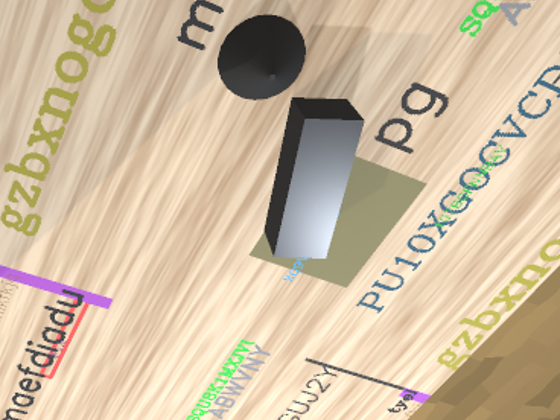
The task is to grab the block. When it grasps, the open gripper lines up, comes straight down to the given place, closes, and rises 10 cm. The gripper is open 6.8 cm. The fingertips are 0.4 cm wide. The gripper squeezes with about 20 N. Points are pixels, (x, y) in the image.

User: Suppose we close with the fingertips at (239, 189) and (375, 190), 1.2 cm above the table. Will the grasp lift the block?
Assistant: Yes
